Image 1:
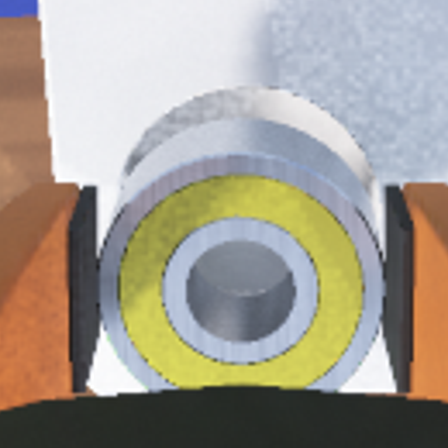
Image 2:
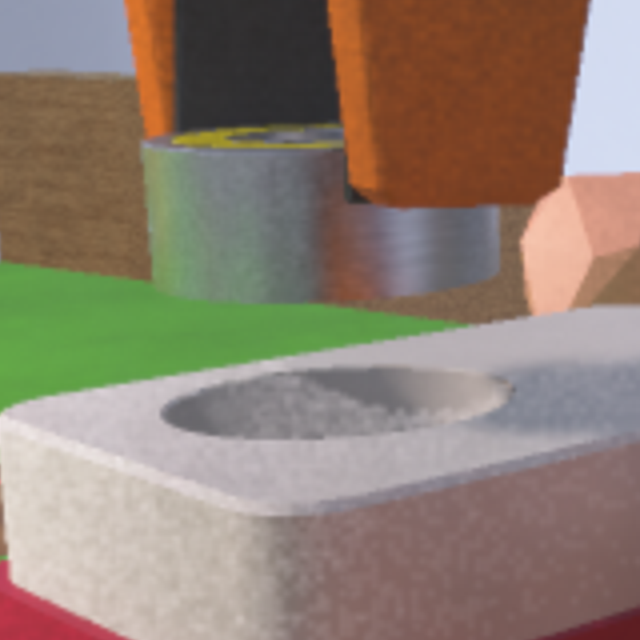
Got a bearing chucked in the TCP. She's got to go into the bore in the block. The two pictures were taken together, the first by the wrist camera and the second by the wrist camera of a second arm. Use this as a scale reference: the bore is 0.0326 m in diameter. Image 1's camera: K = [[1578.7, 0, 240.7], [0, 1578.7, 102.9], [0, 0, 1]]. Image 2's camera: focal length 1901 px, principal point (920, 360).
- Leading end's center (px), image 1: (243, 248)
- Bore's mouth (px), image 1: (247, 212)
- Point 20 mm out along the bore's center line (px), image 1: (243, 271)
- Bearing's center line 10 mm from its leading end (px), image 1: (241, 279)
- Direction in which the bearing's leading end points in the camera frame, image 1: [0.03, -0.27, 0.96]
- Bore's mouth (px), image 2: (342, 399)
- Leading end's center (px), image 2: (331, 275)
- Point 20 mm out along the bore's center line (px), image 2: (328, 195)
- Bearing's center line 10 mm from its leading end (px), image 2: (324, 171)
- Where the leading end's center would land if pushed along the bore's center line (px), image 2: (339, 398)
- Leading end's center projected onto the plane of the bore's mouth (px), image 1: (245, 213)
